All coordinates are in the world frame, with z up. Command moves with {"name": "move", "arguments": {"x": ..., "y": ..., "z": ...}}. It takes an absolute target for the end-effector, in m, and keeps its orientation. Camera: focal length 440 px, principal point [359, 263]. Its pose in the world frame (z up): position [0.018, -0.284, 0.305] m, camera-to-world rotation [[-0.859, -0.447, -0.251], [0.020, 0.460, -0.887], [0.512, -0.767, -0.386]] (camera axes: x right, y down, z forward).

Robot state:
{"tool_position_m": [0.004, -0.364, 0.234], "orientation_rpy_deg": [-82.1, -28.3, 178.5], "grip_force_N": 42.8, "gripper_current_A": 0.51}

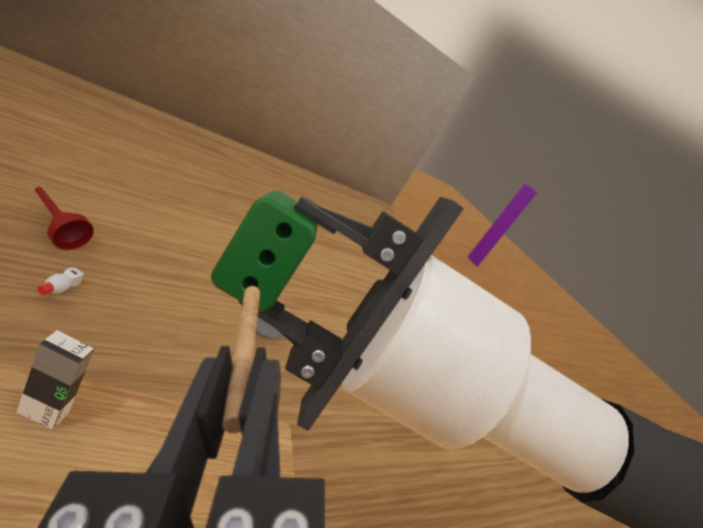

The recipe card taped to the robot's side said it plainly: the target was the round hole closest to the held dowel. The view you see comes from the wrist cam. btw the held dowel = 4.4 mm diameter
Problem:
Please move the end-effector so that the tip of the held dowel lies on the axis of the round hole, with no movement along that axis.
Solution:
{"name": "move", "arguments": {"x": 0.006, "y": -0.365, "z": 0.237}}
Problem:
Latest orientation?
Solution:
[-82.1, -28.3, 178.5]
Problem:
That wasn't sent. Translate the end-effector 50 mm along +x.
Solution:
{"name": "move", "arguments": {"x": 0.054, "y": -0.364, "z": 0.234}}
